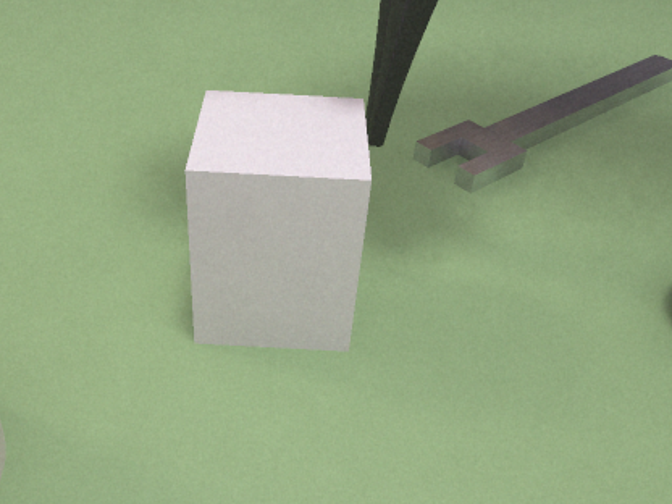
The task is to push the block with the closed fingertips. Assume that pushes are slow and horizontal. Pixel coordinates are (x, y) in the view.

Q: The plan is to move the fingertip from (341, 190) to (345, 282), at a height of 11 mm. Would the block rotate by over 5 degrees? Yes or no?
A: Yes
